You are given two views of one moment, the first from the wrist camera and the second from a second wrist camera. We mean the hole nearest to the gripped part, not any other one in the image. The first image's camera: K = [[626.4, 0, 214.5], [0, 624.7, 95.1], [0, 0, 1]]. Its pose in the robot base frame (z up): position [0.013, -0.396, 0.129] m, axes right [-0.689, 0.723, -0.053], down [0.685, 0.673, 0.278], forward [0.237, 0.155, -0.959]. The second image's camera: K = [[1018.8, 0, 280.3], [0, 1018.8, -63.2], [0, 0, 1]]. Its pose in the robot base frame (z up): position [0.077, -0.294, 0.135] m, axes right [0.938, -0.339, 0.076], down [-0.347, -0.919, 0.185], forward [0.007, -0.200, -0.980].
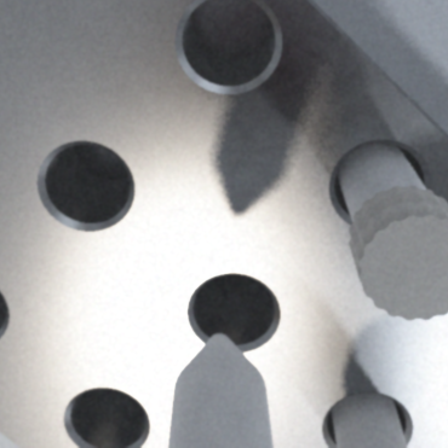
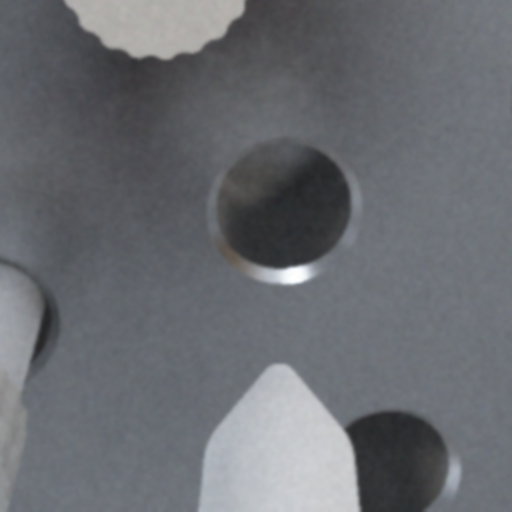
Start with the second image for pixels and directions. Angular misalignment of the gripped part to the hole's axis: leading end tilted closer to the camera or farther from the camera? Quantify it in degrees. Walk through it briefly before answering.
If it were straight, the gripped part would be seen about 34° from end-on
It's seen about 36° from end-on
Its tail end leans 36 - 34 = 2° farther from the camera, so its leading end points closer to the camera
Final answer: Closer, 2°
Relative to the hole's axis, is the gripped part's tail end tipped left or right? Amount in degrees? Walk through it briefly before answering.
Leading end at [279, 378]
10 mm back along its center line: [279, 451]
If it were straight, that would be at [287, 447]
The difference has a component of 9.0 px left
At about 11.36 px/mm, that's 9.0 / 11.36 = 0.8 mm
Its tail end leans asin(0.8 / 10) = 5° that way, so its leading end points right
Final answer: Left, 5°
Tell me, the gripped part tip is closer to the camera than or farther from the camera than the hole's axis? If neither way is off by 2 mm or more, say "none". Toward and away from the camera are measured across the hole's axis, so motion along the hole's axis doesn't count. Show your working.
The second image: leading end at [279, 378], hole at [285, 211]
The first image: leading end at [219, 342], hole at [233, 313]
Let g be the gap along the axis, d the offset away from the second image's camera, and s the offset to the right in the second image
s ≈ -3.2 mm
In the second image it looks 15.5 mm out along the axis: 0.44 g + 0.9 d + 0.03 s = 15.5
In the first image it looks 4.4 mm out along the axis: 0.58 g - 0.66 d + 0.48 s = 4.4
Solving: g = 19.2 mm, d = 7.9 mm
Final answer: Farther
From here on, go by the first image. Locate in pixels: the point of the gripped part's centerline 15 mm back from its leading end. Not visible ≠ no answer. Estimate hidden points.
[220, 410]
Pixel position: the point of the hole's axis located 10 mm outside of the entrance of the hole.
[232, 348]
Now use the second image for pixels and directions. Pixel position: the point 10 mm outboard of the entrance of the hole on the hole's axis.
[292, 253]
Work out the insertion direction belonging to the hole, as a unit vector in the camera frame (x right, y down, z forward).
[-0.08, -0.18, 0.98]
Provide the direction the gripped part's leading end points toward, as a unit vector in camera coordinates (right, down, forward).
[0.00, -0.22, 0.98]
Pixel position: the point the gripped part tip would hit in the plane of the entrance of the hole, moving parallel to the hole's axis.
[267, 277]
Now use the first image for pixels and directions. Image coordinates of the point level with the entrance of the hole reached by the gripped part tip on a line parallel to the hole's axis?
[224, 275]
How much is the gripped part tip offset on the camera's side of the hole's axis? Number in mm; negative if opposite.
8.2
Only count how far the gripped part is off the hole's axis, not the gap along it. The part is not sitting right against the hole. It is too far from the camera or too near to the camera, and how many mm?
Too near to the camera, by 8.2 mm.
